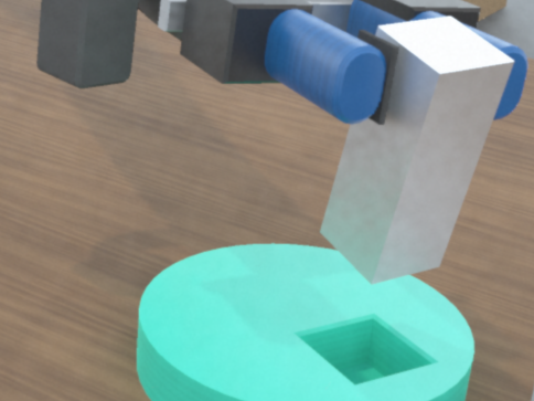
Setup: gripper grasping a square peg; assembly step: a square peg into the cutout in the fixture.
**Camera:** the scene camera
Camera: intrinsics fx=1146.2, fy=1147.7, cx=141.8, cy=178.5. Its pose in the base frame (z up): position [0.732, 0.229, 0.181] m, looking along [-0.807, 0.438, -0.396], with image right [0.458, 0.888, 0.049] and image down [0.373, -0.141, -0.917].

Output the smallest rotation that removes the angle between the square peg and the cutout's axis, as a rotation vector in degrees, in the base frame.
[-1, -12, 0]
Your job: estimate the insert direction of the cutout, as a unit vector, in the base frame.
[0.00, 0.00, -1.00]
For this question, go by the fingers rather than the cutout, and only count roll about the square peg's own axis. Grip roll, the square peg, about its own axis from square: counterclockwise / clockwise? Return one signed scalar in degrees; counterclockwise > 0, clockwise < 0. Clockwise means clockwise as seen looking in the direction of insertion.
8.1
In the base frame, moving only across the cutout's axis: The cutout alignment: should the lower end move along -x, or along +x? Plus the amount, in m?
+x, 0.0026 m
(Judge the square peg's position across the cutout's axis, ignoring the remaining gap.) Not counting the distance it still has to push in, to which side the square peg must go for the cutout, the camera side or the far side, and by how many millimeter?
To the camera side, 3.4 mm.
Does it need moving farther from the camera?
No.
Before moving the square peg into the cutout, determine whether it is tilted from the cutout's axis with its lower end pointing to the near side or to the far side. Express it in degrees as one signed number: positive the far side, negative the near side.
9.6
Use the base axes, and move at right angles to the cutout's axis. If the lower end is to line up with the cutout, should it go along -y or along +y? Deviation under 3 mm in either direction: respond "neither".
neither
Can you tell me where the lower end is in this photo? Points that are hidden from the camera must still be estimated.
x=379, y=249
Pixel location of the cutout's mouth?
x=365, y=347
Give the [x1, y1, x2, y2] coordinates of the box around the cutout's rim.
[298, 315, 433, 382]
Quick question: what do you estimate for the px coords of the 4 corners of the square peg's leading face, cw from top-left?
x=319, y=232, x=386, y=216, x=439, y=266, x=371, y=284
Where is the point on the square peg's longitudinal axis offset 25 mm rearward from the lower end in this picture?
x=403, y=174
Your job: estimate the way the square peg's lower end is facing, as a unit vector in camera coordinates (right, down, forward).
[-0.14, 0.82, 0.56]
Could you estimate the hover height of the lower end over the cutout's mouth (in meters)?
0.0293 m
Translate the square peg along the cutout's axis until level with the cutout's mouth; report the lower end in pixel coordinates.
x=365, y=341
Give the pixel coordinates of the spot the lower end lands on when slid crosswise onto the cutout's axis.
x=378, y=254
